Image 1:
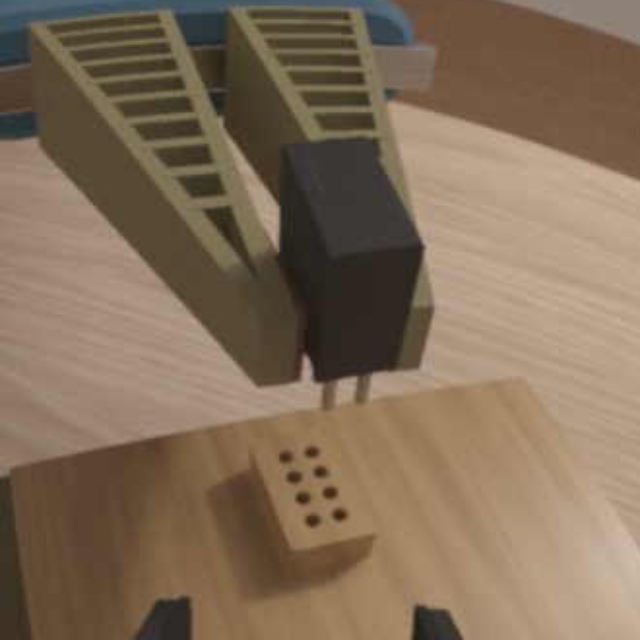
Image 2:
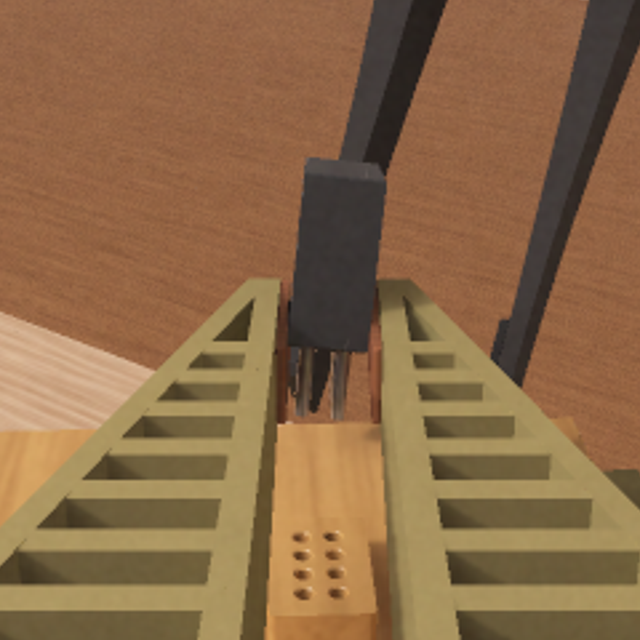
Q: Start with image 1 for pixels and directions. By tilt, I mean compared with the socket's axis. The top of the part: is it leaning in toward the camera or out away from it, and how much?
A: In toward the camera, 13 degrees
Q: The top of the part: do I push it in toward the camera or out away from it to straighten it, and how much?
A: Out away from the camera, 13 degrees
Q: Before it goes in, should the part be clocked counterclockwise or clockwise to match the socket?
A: counterclockwise
